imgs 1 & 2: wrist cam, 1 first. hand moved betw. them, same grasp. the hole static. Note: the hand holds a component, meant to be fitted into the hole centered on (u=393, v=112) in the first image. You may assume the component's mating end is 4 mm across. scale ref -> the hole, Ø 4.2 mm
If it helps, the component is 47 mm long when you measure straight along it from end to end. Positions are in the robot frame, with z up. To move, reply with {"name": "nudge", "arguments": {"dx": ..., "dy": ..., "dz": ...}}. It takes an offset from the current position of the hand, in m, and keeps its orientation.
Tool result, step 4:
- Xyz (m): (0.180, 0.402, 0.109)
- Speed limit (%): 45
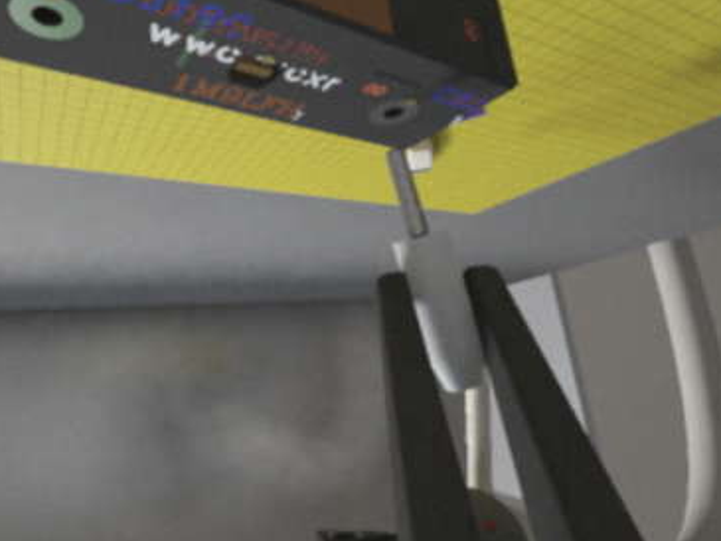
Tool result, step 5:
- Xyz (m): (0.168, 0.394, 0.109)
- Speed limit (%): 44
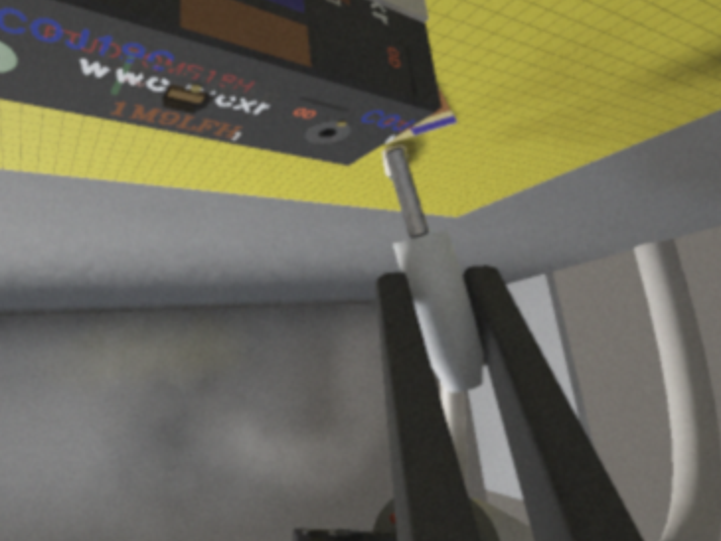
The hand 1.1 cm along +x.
{"name": "nudge", "arguments": {"dx": 0.011, "dy": 0.000, "dz": 0.000}}

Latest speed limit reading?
44%

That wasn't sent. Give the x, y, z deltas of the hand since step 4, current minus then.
(-0.012, -0.008, 0.000)
